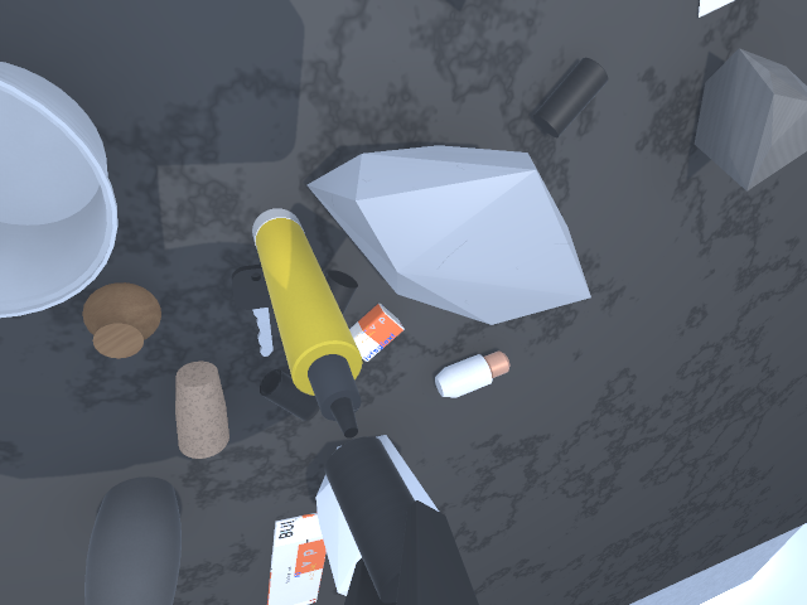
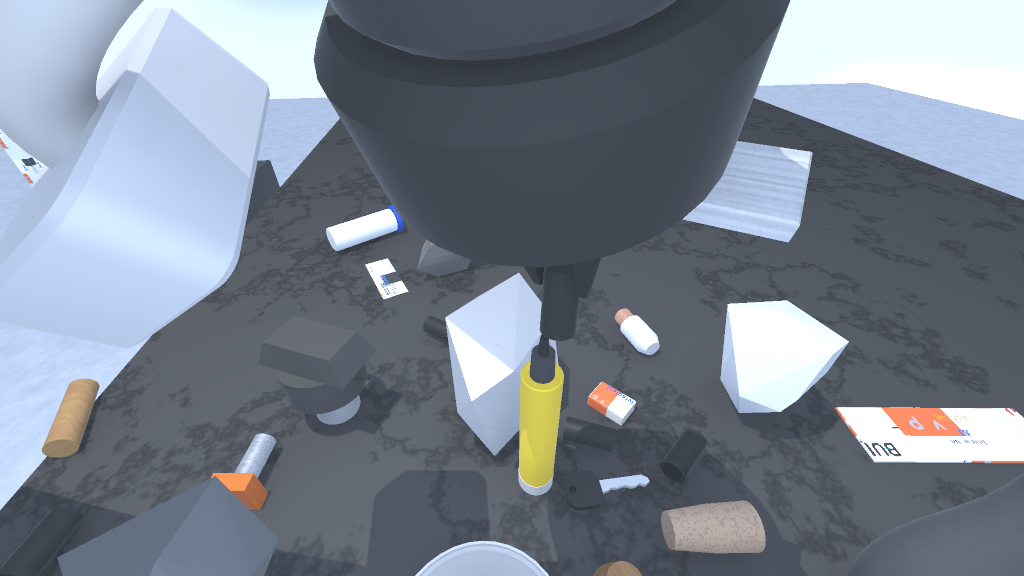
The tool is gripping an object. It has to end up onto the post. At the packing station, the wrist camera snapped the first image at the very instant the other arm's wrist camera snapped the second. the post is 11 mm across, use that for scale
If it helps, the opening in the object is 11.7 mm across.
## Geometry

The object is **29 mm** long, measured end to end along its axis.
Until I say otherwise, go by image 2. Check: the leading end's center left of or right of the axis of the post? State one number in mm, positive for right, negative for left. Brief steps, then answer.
Leading end at (557, 330), post at (544, 337)
Gap along the axis ≈ 3.0 mm
Pushed straight on, it lands at (557, 336)
Its miss has a component of 12.4 px right
Scale that way ≈ 2.53 px/mm
Offset = 12.4 / 2.53 = 4.9 mm
Final answer: 4.9
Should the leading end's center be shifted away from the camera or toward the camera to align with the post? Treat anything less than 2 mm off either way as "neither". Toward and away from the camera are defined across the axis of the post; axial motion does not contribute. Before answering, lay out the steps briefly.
Image 2: leading end at (557, 330), post at (544, 337)
Image 1: leading end at (354, 457), post at (351, 432)
Let g be the gap along the axis, d the offset away from image 2's camera, and s the offset to the right in image 2
s ≈ 4.9 mm
In image 2 it looks 2.9 mm out along the axis: 0.73 g + 0.68 d - 0.01 s = 2.9
In image 1 it looks -1.4 mm across the axis (right is positive): 0.88 d - 0.48 s = -1.4
Solving: g = 3.0 mm, d = 1.1 mm
Final answer: neither
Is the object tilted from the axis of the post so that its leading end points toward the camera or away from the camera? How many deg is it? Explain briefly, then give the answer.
Leading end at (557, 330)
20 mm back along its center line: (562, 286)
If it were straight, that would be at (561, 290)
The difference has a component of 4.1 px away from the camera
At about 1.61 px/mm, that's 4.1 / 1.61 = 2.5 mm
Its back end leans asin(2.5 / 20) = 7° that way, so its leading end points toward the camera
Final answer: toward, 7°
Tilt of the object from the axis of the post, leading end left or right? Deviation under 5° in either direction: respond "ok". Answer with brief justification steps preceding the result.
Leading end at (557, 330)
20 mm back along its center line: (562, 286)
If it were straight, that would be at (561, 290)
The difference has a component of 0.7 px right
At about 2.75 px/mm, that's 0.7 / 2.75 = 0.3 mm
Its back end leans asin(0.3 / 20) = 1° that way, so its leading end points left
Final answer: ok
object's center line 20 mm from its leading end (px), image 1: (393, 536)
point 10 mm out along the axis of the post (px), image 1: (364, 468)
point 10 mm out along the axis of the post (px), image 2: (545, 317)
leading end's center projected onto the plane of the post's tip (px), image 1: (350, 447)
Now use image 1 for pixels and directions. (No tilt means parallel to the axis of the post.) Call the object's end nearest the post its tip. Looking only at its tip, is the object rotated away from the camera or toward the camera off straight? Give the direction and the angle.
Toward the camera, 4°
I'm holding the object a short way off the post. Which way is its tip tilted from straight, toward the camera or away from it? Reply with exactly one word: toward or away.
toward
